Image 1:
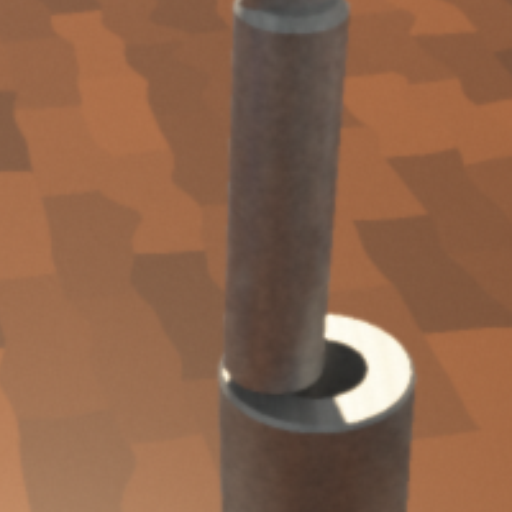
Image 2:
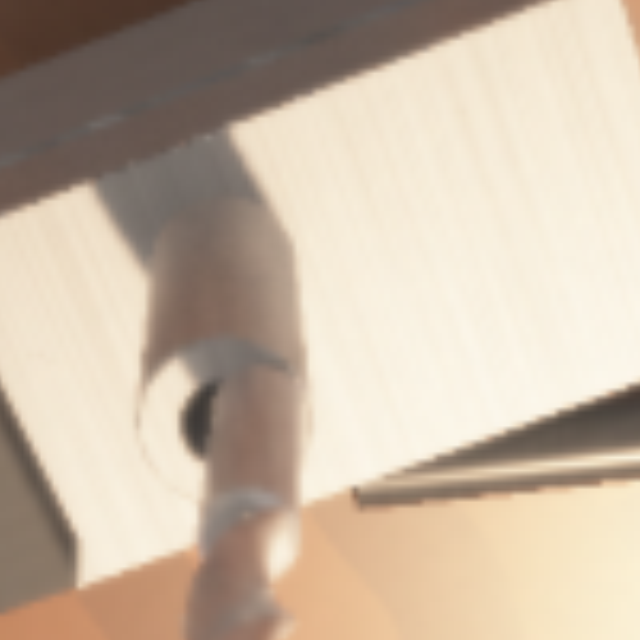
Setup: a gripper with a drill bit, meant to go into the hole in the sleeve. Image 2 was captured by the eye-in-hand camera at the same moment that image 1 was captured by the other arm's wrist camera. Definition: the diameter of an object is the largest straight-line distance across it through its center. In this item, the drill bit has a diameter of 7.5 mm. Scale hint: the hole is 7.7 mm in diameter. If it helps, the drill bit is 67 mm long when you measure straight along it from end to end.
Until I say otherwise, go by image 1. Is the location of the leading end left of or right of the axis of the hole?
Left

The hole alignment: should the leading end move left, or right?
Right

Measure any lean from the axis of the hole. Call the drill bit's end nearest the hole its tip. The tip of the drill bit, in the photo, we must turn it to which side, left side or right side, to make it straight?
right
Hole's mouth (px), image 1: (316,367)
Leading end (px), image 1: (272,370)
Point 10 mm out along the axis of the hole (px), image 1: (319,255)
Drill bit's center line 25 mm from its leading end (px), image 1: (288,69)
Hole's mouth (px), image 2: (224,424)
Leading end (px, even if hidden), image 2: (259,405)
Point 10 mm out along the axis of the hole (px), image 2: (224,466)
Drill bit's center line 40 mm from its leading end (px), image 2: (242,595)
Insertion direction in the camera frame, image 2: [-0.02, -0.45, 0.89]
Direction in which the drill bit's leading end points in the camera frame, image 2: [0.02, -0.44, 0.90]
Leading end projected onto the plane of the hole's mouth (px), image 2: (259,404)
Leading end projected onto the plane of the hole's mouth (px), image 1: (272,373)

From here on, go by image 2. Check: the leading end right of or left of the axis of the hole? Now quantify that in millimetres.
Right, 3 mm

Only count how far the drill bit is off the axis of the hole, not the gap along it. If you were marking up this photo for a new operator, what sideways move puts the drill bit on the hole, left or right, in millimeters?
Left, 3 mm
